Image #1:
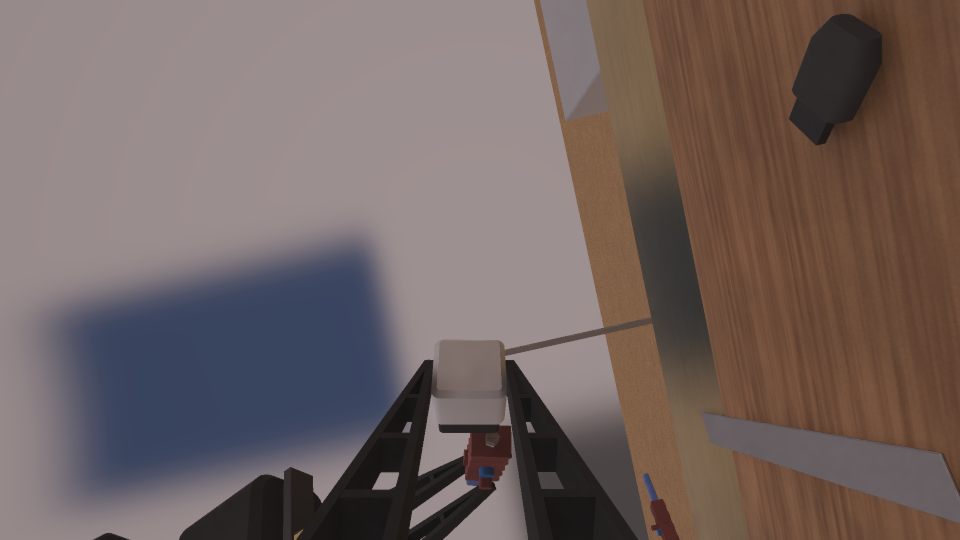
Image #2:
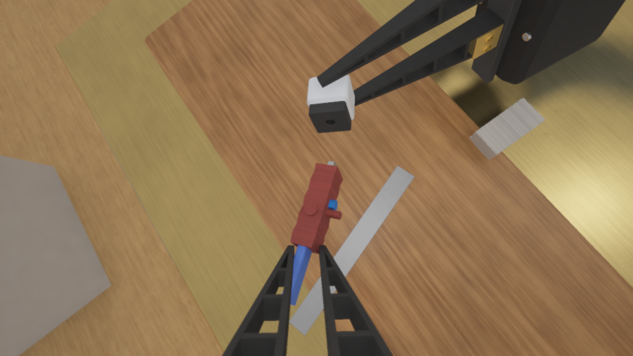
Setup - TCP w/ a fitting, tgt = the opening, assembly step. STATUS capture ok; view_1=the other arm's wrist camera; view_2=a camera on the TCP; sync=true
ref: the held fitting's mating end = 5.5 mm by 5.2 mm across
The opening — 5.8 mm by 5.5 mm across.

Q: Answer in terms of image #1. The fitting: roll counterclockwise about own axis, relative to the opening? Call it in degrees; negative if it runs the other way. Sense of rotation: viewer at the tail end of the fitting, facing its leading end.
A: 1
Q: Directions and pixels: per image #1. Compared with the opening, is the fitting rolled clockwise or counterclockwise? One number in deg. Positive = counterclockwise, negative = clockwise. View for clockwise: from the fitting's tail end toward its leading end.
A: 1
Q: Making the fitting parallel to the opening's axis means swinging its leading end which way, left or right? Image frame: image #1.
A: left
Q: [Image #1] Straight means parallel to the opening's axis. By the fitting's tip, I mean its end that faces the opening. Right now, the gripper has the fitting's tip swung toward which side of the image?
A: Right
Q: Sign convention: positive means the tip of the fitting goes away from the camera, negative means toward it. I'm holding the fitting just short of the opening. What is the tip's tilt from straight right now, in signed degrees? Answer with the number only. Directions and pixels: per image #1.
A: -13
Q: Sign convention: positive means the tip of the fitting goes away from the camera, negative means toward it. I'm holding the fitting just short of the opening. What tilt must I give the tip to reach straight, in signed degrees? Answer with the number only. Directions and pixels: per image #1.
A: 13
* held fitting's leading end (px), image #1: [492, 436]
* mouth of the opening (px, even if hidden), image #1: [469, 406]
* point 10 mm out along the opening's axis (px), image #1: [469, 422]
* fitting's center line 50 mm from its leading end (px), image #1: [481, 468]
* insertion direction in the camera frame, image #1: [0.02, -0.75, -0.66]
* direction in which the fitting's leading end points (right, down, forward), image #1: [0.09, -0.58, -0.81]
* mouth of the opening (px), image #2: [330, 122]
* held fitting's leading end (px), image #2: [332, 163]
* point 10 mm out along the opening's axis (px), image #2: [329, 138]
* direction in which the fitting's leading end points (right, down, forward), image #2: [0.30, -0.89, 0.36]
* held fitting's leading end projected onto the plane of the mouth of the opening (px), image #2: [334, 131]
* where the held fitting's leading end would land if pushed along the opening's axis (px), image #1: [495, 406]
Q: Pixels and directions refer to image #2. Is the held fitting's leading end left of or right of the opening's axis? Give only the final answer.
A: right
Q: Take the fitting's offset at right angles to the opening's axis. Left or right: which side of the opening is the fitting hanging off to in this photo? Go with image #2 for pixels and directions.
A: right
